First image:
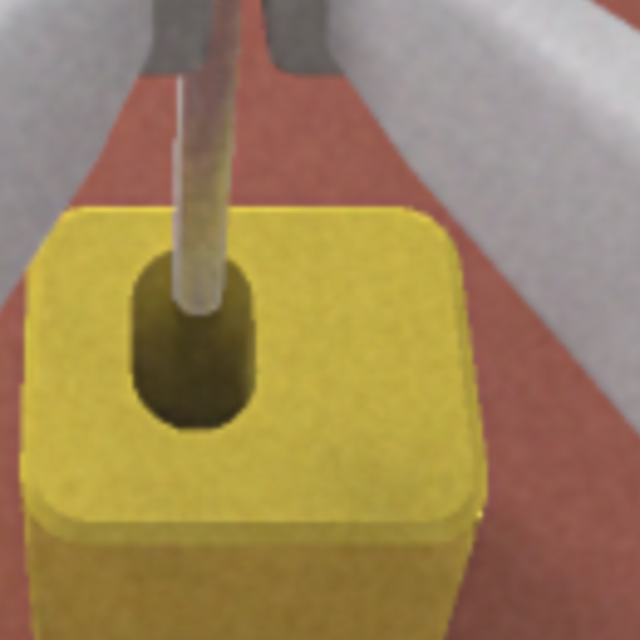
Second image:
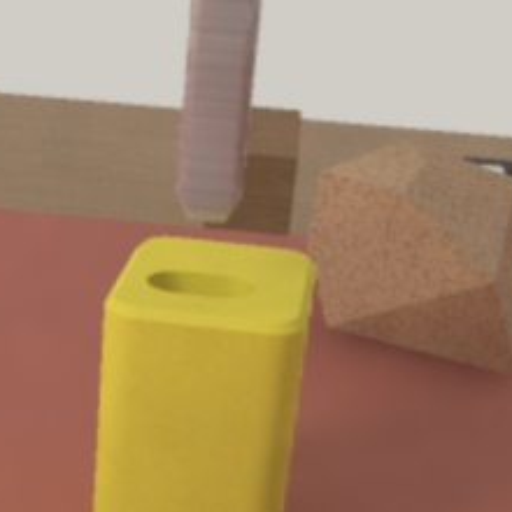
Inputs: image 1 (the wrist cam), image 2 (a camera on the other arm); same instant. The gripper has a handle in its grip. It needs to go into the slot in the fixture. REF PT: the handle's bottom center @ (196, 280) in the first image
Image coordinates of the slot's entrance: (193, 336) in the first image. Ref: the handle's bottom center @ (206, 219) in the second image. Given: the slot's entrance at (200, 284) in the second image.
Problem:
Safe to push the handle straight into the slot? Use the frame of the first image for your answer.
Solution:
Yes. It's lined up and straight, so slide it straight in.
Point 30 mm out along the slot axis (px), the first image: (202, 168)
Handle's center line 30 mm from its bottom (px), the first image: (206, 98)
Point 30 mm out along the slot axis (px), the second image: (217, 95)
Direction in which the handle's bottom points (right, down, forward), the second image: [-0.06, 0.86, 0.50]
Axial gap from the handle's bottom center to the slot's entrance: 10.8 mm
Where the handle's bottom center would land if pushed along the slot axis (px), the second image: (200, 284)
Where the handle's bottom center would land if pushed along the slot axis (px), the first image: (193, 336)
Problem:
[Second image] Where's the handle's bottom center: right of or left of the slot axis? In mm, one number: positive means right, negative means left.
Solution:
0.0
